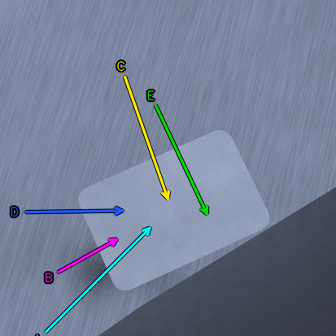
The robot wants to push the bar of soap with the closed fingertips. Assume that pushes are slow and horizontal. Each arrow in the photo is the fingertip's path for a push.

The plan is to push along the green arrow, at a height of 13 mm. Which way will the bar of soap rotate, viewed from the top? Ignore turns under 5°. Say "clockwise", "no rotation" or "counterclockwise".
clockwise
